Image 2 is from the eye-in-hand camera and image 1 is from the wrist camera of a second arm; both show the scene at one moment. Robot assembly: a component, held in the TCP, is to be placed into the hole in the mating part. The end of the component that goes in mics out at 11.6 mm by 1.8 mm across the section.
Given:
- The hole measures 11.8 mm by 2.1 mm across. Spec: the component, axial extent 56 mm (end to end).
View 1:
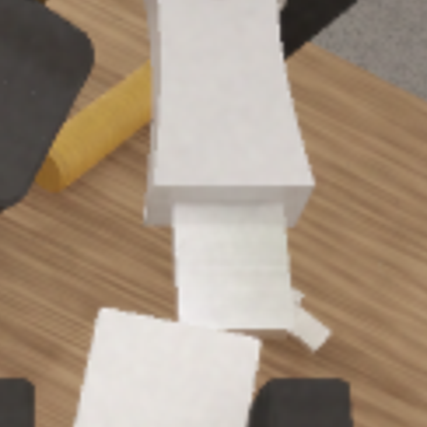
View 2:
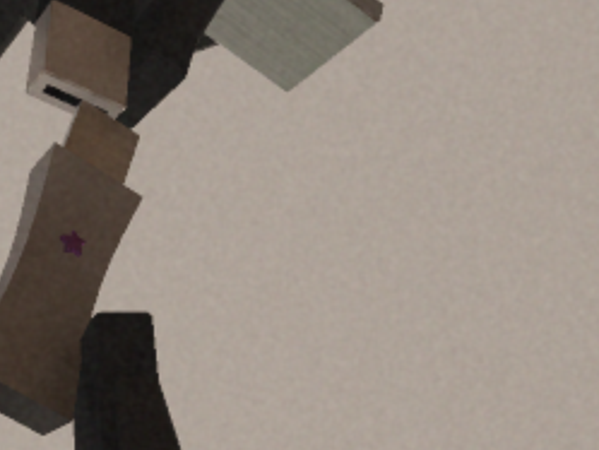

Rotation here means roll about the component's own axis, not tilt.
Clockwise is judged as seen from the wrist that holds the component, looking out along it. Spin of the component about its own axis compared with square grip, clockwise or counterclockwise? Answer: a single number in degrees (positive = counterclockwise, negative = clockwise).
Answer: -23.2

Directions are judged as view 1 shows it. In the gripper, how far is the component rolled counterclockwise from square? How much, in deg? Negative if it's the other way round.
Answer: 23.2

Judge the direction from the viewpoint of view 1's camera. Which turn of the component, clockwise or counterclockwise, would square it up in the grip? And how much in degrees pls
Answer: Clockwise, 23.2 degrees
